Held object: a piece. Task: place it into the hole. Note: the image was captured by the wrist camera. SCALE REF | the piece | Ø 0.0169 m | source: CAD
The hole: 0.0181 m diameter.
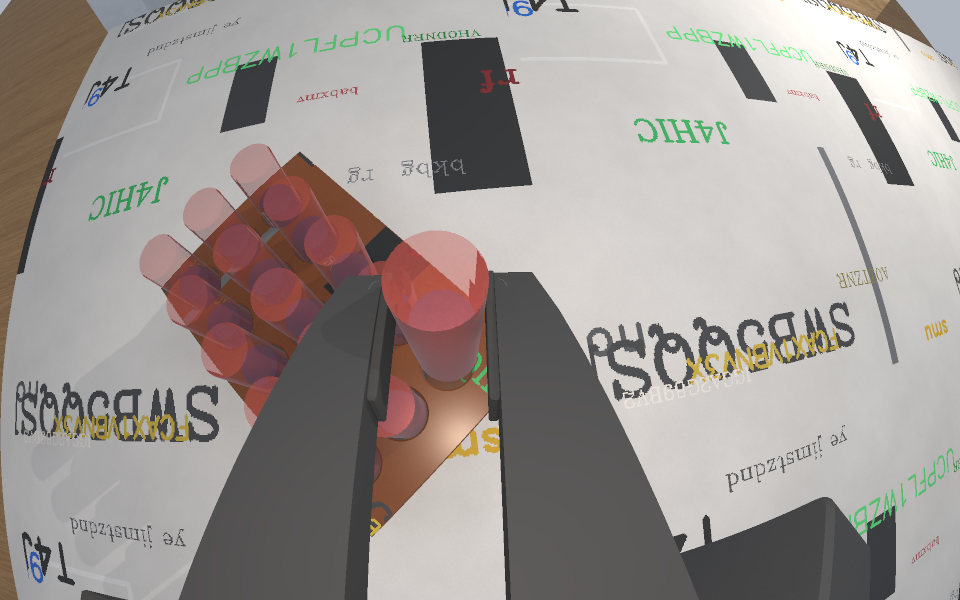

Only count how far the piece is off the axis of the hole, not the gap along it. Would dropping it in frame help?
No

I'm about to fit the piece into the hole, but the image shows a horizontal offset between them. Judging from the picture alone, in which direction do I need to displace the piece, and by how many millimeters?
Left, 1.3 mm.

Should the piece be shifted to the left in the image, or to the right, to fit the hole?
It should be shifted to the left.
